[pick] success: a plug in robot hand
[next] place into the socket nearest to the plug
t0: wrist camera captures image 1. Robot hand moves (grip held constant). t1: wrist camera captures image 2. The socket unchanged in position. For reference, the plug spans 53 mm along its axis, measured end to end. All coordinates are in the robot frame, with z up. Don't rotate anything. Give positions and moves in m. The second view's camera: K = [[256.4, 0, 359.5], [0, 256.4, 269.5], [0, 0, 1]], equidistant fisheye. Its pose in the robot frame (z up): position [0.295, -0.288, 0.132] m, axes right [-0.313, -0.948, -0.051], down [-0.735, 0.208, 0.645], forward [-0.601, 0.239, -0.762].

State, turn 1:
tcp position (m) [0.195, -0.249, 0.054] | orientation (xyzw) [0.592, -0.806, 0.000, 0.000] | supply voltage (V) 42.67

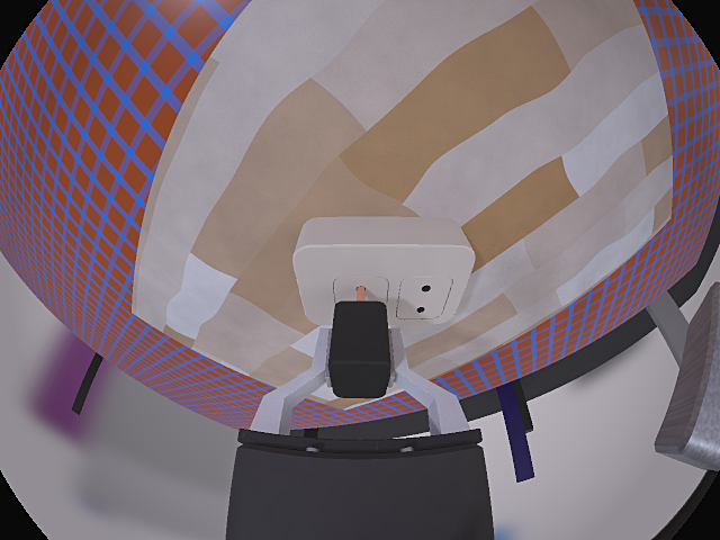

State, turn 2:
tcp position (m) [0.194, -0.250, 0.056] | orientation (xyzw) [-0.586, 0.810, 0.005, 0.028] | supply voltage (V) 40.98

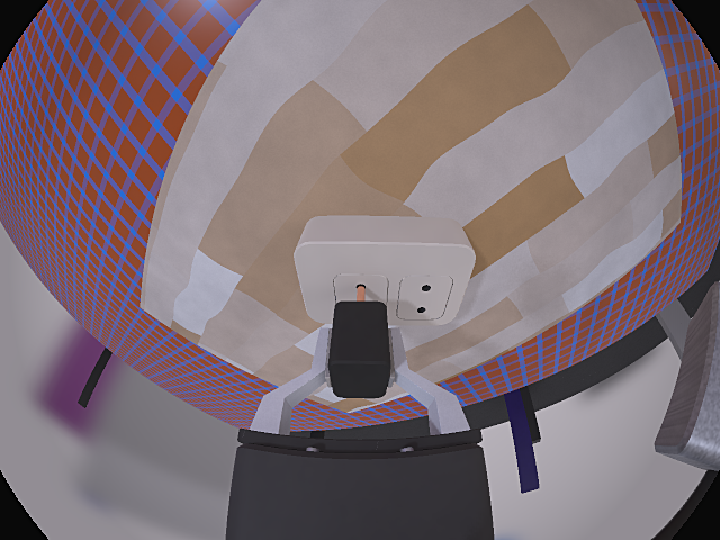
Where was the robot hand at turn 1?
[0.195, -0.249, 0.054]
